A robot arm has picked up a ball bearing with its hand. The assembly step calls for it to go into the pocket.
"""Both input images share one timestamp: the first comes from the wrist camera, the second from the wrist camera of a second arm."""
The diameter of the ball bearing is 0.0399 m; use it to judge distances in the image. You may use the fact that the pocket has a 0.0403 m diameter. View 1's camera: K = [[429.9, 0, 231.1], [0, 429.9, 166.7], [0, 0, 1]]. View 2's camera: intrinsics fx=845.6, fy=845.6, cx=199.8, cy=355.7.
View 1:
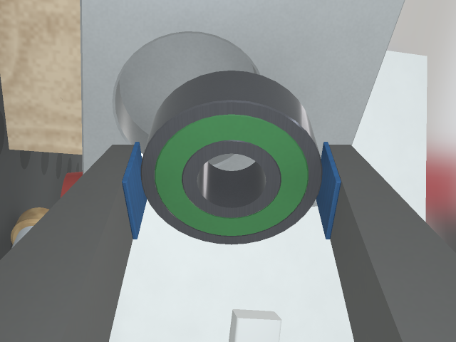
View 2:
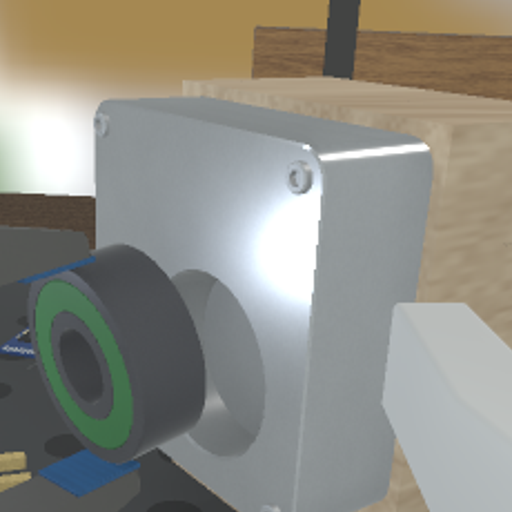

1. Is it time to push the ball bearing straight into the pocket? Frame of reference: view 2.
No. Tilt the ball bearing's rear end 8 degrees up in the image, pivoting on its leading end. Shift the ball bearing 8 mm down in the image and 6 mm farther from the camera. Then push it straight in.
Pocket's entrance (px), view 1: (191, 108)
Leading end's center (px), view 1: (231, 146)
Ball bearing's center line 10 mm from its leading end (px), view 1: (231, 170)
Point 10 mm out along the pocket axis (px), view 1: (193, 125)
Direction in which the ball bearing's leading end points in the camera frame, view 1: [0.00, -0.59, 0.81]
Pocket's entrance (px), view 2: (203, 365)
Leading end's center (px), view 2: (142, 342)
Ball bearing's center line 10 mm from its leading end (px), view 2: (99, 358)
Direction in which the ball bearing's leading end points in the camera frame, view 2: [0.78, -0.33, 0.54]
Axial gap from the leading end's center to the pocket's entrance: 16 mm
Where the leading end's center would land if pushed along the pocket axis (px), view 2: (209, 327)
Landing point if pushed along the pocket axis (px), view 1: (223, 116)

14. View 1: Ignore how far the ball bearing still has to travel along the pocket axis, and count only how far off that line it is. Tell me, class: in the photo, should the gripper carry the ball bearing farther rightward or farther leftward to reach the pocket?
It should carry it farther leftward.

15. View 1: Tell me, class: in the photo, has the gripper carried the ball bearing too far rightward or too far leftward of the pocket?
It has carried it too far rightward.

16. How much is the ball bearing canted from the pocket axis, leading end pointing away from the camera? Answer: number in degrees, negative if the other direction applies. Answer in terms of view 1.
-2

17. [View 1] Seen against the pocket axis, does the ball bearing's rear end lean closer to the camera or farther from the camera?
Farther
